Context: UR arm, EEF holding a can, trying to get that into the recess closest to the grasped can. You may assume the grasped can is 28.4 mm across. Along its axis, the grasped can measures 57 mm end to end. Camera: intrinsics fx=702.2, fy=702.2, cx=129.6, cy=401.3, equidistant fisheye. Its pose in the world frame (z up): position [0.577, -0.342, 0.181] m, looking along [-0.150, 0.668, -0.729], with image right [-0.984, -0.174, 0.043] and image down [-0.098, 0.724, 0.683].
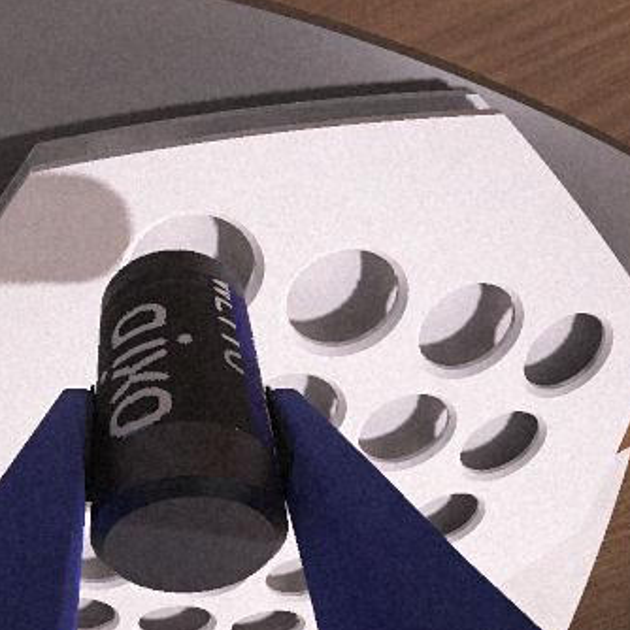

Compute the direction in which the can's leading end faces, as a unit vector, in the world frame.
[-0.04, -0.03, -1.00]
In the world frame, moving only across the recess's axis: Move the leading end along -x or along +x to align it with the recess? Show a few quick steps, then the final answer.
Move right ≈ 5.5 mm, along [-0.93, -0.37, 0.00]
Move to the far side ≈ 12.2 mm, along [-0.37, 0.93, 0.00]
x: 5.5 × -0.93 + 12.2 × -0.37 = -9.6 mm
Answer: -x
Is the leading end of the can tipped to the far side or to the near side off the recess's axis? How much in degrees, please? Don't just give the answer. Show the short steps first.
If it were straight, the can would be seen about 36° from end-on
It's seen about 36° from end-on
Its tail end leans 36 - 36 = 0°
Answer: 0°
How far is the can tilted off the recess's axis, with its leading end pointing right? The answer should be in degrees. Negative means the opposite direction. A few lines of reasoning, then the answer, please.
Leading end at [172, 304]
50 mm back along its center line: [187, 509]
If it were straight, that would be at [202, 504]
The difference has a component of 15.8 px left
At about 6.83 px/mm, that's 15.8 / 6.83 = 2.3 mm
Its tail end leans asin(2.3 / 50) = 3° that way, so its leading end points right
Answer: +3
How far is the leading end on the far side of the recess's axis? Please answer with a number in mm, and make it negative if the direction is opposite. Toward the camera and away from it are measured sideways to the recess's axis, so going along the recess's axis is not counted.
-12.2
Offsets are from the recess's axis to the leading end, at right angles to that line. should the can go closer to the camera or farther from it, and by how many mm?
farther from the camera, 12.2 mm
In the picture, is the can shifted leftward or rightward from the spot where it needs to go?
It's shifted leftward.
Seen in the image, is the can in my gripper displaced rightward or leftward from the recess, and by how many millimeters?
Leftward, 5.5 mm
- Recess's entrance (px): [193, 274]
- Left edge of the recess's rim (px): [129, 286]
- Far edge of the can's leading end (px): [182, 350]
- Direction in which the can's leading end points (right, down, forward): [0.00, -0.70, 0.72]
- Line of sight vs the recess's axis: 34°
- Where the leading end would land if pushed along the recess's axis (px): [161, 235]
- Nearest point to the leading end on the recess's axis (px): [208, 346]
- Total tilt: 3°
